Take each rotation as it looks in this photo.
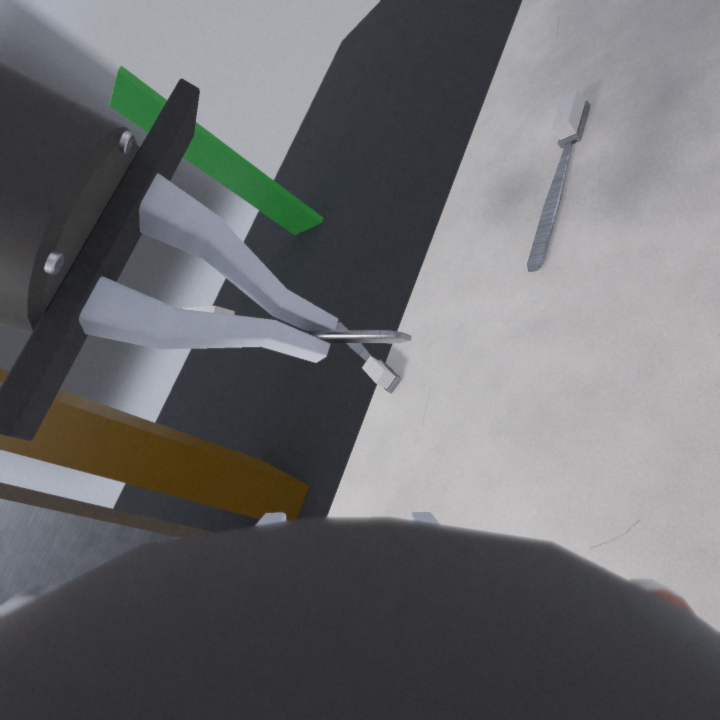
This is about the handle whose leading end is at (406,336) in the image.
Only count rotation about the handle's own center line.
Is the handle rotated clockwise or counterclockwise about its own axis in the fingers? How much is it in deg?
counterclockwise, 17°

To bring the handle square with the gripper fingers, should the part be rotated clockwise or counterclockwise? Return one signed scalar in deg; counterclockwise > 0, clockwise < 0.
-17
